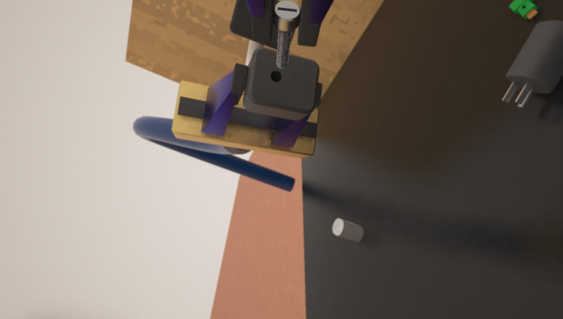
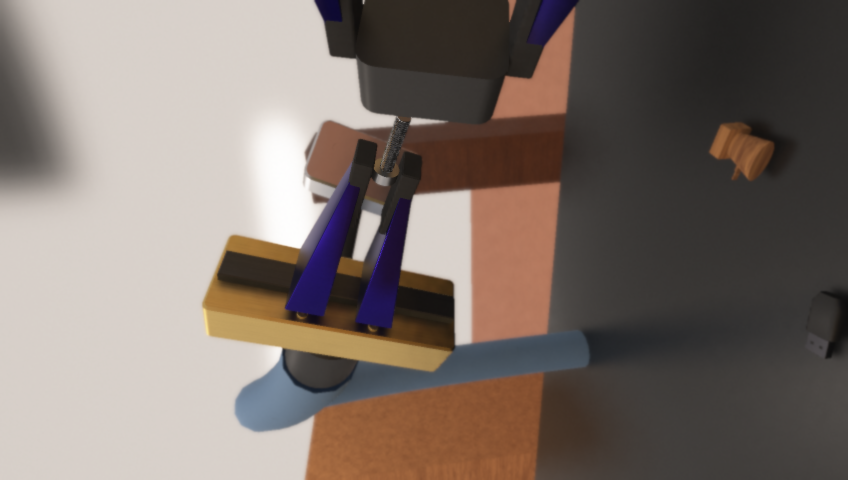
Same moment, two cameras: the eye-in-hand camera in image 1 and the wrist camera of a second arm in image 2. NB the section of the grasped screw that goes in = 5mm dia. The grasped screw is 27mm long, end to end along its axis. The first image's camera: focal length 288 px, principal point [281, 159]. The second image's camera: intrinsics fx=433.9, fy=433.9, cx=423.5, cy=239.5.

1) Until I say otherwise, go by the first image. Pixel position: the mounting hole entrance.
[276, 76]
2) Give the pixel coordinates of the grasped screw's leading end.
[282, 64]
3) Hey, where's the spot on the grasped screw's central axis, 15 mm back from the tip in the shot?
[284, 37]
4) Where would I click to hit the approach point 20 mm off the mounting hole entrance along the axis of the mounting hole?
[288, 59]
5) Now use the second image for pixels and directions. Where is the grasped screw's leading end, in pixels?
[404, 116]
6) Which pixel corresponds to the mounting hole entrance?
[411, 80]
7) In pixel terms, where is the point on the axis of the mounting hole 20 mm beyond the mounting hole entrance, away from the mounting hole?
[409, 126]
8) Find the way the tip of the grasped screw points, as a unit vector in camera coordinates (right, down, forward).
[0.31, -0.59, -0.75]
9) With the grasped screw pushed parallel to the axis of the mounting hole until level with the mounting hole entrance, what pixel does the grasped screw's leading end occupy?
[405, 75]
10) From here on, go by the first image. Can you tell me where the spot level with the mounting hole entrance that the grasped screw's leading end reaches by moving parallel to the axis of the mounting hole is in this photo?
[272, 78]
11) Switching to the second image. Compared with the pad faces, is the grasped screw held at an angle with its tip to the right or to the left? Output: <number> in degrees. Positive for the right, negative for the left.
0
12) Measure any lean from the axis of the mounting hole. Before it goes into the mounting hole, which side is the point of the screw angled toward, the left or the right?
It's angled toward the right.
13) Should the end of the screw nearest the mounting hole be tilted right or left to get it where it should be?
left
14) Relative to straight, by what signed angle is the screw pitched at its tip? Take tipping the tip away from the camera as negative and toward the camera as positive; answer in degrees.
-16°
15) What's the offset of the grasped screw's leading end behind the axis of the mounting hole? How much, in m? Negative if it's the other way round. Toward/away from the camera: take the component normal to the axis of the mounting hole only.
0.0017
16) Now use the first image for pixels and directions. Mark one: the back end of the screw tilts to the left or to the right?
left
